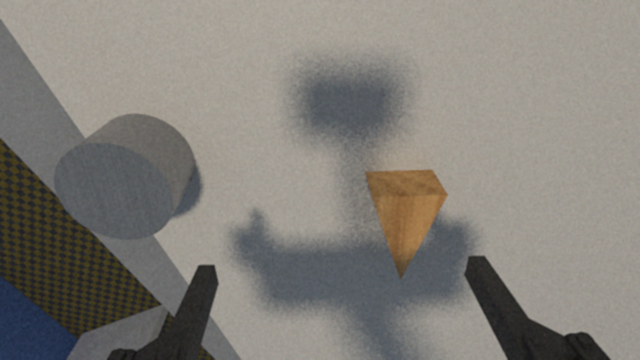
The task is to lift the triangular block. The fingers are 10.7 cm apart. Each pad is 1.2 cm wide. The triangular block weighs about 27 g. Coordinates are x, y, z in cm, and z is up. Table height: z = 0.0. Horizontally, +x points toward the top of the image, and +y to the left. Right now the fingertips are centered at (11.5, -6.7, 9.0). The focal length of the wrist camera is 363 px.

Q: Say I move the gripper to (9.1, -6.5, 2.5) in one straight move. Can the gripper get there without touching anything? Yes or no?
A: No
